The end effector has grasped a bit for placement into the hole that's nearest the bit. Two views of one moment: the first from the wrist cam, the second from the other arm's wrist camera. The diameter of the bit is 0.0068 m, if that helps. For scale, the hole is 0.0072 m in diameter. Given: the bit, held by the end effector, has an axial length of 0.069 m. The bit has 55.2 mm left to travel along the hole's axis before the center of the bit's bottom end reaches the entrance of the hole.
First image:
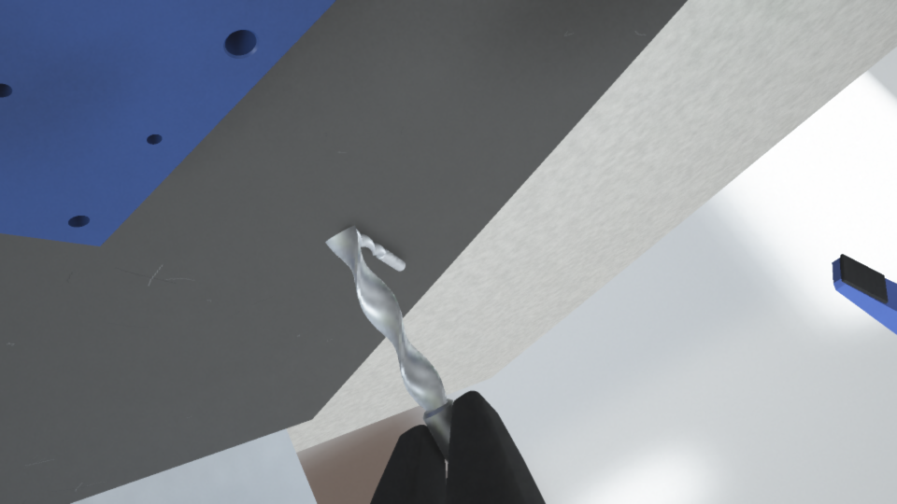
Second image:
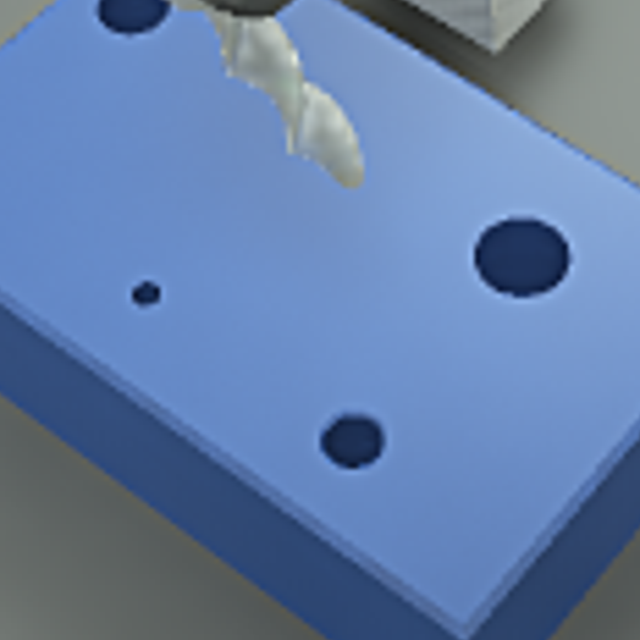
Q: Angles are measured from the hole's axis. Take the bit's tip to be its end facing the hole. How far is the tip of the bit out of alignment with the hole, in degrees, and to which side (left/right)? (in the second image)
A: 18 degrees, right
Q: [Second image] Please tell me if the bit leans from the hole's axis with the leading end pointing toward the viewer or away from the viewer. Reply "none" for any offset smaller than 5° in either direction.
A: away
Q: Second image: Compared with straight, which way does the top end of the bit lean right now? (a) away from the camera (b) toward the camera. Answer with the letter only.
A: b
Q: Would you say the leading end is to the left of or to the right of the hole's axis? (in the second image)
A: right
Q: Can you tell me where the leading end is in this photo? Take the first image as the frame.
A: (340, 233)
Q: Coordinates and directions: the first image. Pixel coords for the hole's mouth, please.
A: (241, 44)
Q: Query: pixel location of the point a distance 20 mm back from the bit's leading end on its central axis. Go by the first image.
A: (390, 323)
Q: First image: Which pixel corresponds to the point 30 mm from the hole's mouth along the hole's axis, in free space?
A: (291, 140)
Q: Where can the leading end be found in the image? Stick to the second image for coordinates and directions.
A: (341, 166)
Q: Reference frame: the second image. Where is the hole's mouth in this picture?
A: (353, 439)
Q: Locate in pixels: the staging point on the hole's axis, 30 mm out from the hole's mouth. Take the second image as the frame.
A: (344, 302)
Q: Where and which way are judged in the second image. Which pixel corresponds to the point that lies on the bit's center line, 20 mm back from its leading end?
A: (273, 76)
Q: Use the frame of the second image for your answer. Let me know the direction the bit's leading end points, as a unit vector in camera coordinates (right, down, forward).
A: [0.29, 0.47, 0.83]
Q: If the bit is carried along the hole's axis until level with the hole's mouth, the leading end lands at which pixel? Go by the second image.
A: (358, 438)
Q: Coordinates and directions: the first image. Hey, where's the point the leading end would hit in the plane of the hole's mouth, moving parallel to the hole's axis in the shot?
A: (241, 42)
